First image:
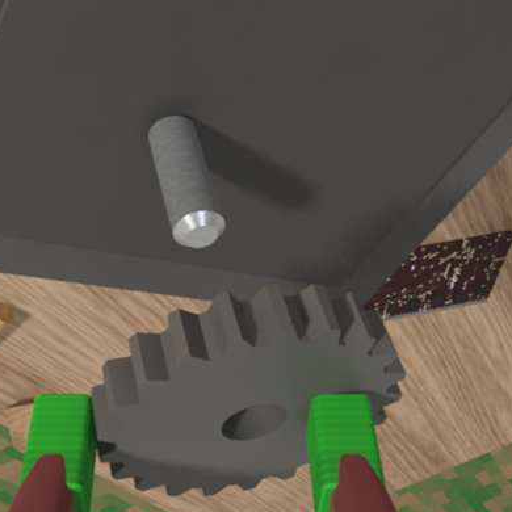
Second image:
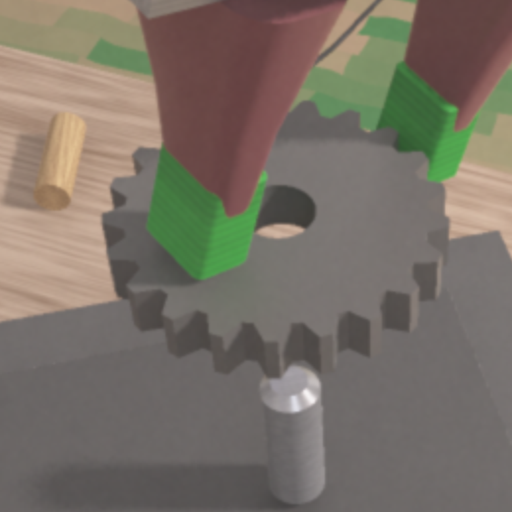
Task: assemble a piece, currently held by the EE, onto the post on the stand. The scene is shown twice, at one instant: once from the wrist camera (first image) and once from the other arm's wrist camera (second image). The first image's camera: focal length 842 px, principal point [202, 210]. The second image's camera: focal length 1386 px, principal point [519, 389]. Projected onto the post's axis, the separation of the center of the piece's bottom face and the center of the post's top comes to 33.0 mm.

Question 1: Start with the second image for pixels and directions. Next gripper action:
It's lined up and straight, so push it straight on.
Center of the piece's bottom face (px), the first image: [241, 378]
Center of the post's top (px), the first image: [201, 236]
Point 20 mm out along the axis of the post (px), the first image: [225, 318]
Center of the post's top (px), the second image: [289, 381]
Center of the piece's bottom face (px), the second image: [281, 250]
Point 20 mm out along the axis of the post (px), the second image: [283, 304]
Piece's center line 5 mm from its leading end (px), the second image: [279, 227]
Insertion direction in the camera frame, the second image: [-0.08, 0.62, 0.78]
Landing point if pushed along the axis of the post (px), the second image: [291, 382]
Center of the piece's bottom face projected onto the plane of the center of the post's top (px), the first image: [200, 235]
